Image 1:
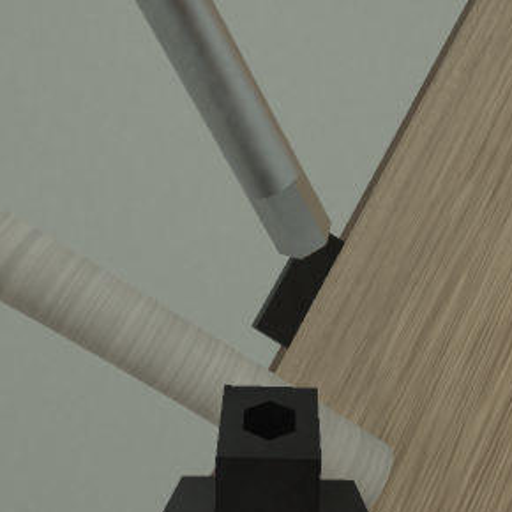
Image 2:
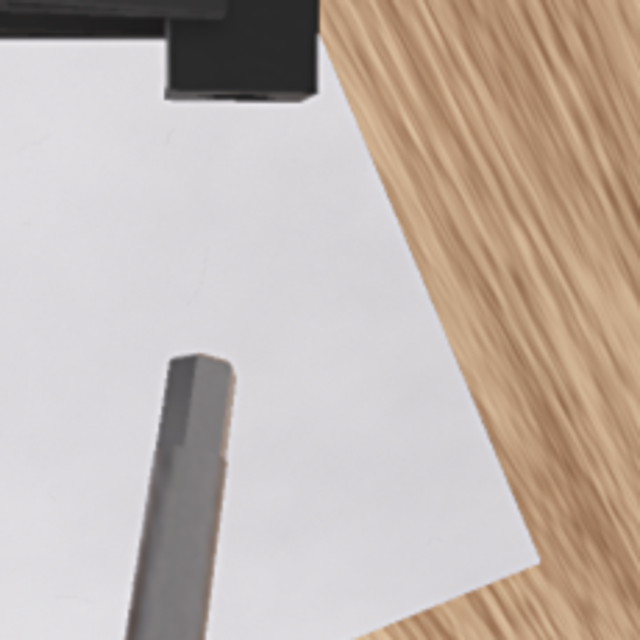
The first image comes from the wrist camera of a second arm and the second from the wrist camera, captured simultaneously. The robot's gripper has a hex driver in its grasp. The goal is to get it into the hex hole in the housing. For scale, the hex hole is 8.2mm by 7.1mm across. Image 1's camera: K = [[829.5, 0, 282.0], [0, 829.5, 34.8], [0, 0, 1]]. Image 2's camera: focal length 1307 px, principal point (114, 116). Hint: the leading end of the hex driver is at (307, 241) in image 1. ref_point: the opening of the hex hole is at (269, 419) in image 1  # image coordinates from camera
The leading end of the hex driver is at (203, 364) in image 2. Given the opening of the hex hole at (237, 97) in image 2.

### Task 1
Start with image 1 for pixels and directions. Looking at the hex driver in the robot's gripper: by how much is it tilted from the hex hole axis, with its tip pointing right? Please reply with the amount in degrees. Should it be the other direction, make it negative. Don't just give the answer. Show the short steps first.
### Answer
Tip at (307, 241)
30 mm back along its center line: (196, 39)
If it were straight, that would be at (316, 5)
The difference has a component of 117.1 px left
At about 8.67 px/mm, that's 117.1 / 8.67 = 13.5 mm
Its tail end leans asin(13.5 / 30) = 27° that way, so its tip points right
Final answer: 27

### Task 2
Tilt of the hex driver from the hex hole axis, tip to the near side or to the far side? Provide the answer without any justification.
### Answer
far side

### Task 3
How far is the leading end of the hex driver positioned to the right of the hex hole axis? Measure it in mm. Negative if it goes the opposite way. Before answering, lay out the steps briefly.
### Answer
Tip at (307, 241), hex hole at (269, 419)
Gap along the axis ≈ 27.6 mm
Pushed straight in, it lands at (299, 434)
Its miss has a component of 30.6 px right
Scale that way ≈ 7.48 px/mm
Offset = 30.6 / 7.48 = 4.1 mm
Final answer: 4.1

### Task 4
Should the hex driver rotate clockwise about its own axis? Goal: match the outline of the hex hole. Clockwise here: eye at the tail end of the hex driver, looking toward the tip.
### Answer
no

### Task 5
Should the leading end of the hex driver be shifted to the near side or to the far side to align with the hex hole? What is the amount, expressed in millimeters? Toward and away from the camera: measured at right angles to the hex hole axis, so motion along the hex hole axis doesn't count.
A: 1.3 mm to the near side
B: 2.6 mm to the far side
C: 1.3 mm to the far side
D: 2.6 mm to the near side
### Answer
B

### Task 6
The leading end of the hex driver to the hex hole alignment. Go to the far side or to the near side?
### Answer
far side
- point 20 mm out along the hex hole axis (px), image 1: (273, 285)
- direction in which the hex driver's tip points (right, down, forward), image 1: [0.43, 0.84, 0.33]
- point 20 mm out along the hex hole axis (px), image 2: (234, 294)
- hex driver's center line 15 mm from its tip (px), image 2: (183, 508)
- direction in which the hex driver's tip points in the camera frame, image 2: [0.17, -0.85, 0.50]
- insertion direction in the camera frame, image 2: [0.02, -1.00, 0.06]
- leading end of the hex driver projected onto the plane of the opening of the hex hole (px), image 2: (208, 99)

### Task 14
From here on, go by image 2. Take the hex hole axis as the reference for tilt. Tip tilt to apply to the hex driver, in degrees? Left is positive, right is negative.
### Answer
+6°

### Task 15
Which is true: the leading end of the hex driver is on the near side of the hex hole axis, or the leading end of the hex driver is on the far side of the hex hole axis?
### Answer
far side

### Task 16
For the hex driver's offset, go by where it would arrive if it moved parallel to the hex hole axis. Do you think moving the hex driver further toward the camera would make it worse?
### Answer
No
